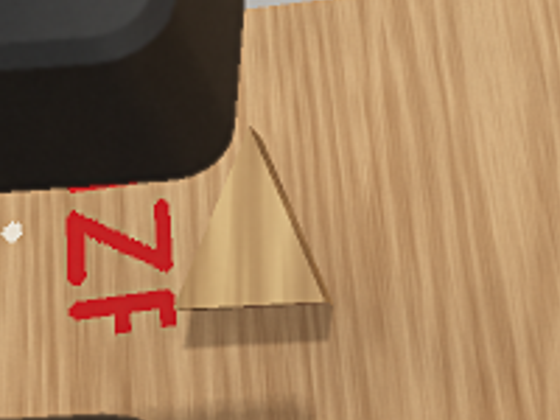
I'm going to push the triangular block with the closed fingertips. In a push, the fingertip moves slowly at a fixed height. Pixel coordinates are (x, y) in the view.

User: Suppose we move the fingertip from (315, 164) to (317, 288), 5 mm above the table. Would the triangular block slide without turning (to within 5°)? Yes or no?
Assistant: No
